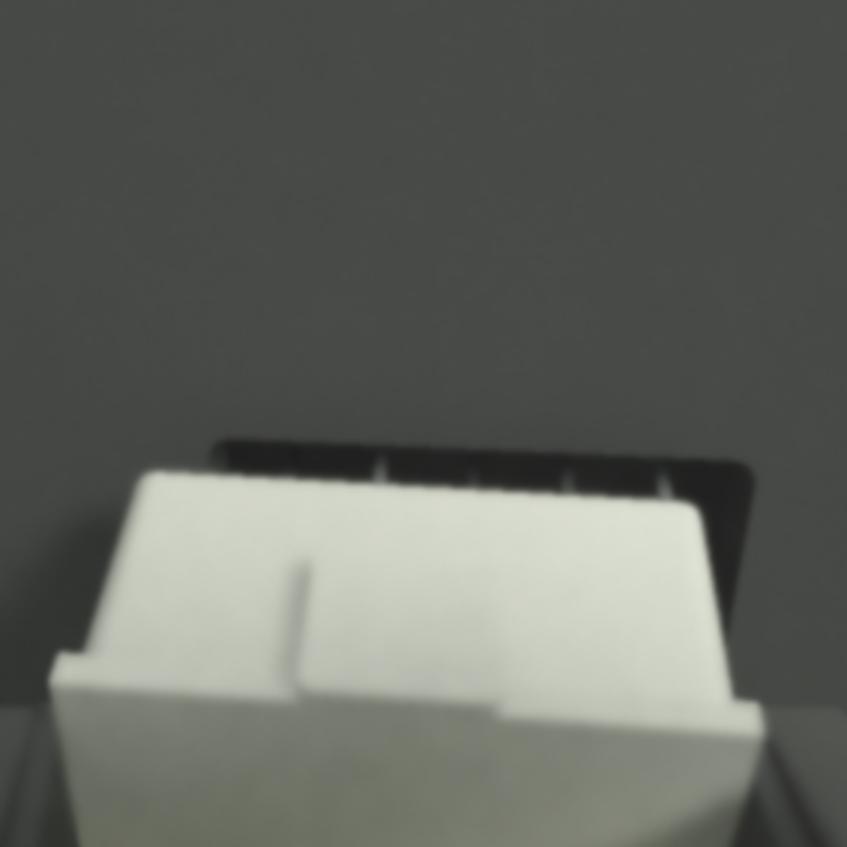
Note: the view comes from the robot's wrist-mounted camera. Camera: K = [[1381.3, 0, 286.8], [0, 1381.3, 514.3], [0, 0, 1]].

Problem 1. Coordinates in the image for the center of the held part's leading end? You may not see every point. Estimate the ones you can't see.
[408, 576]

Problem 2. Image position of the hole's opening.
[470, 552]

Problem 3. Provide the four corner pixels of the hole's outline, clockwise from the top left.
[205, 436], [760, 460], [723, 662], [216, 631]

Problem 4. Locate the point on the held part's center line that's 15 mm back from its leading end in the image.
[395, 765]

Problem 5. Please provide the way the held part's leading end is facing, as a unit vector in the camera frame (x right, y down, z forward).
[0.11, -0.64, 0.76]

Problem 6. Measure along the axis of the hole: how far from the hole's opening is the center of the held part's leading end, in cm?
0.36 cm

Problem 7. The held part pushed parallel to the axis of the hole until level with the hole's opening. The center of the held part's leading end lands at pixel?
[411, 545]

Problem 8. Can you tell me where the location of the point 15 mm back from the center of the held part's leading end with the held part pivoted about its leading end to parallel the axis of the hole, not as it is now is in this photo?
[394, 735]

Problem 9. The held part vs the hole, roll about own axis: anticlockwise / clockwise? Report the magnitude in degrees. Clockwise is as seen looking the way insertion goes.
Clockwise, 1.1°

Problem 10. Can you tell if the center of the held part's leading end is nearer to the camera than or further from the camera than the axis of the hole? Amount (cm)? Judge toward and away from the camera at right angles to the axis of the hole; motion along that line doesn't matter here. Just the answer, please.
Nearer, 0.03 cm

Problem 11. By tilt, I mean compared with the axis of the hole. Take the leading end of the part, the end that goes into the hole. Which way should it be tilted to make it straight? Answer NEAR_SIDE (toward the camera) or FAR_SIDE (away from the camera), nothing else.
FAR_SIDE

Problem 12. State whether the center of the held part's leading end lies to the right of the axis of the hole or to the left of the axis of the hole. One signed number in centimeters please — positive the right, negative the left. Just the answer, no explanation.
-0.38

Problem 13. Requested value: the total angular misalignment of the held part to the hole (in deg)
8.6°
